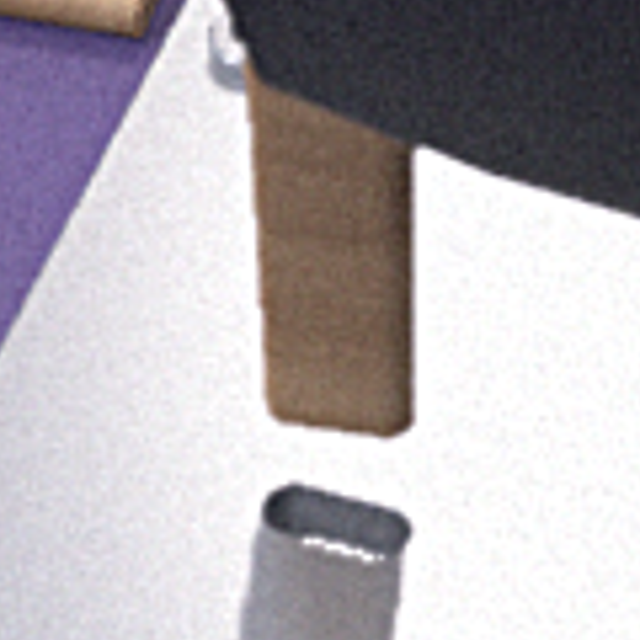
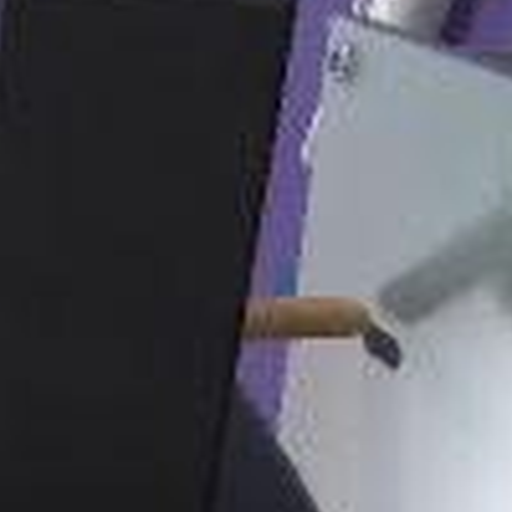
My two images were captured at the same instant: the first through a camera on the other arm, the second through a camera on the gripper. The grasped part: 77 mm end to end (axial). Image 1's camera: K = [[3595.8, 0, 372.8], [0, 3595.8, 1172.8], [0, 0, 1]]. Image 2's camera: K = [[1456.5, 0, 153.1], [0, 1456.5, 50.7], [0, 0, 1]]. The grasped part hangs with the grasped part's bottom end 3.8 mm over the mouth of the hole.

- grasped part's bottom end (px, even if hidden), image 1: (341,416)
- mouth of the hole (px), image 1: (338,519)
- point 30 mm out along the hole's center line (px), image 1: (330,97)
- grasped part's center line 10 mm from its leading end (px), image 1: (337,282)
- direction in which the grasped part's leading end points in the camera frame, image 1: [0.01, 0.51, 0.86]
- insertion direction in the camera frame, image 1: [0.00, 0.50, 0.86]
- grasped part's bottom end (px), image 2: (355,315)
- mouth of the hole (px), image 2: (382,346)
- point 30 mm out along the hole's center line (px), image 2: (159,360)
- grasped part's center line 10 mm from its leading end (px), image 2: (282,318)
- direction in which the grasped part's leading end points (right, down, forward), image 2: [0.92, 0.03, 0.39]
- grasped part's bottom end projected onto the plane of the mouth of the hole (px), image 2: (381,313)
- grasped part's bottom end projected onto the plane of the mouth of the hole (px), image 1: (342,464)
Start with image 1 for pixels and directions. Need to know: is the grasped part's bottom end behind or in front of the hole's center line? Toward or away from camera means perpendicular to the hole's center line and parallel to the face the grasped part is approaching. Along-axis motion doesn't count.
behind
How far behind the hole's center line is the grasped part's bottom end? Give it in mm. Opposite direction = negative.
3.9
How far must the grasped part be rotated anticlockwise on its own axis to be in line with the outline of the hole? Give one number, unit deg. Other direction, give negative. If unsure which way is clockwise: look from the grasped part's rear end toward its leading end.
-7.5
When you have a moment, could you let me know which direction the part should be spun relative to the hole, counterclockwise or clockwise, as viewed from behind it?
Clockwise
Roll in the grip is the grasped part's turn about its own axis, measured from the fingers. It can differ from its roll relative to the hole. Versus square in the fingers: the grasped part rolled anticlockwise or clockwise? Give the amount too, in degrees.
anticlockwise, 12.1°
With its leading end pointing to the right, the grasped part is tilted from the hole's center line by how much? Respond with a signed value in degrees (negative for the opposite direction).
0.5
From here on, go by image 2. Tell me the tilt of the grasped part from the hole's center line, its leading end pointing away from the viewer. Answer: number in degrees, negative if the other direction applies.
-0.5
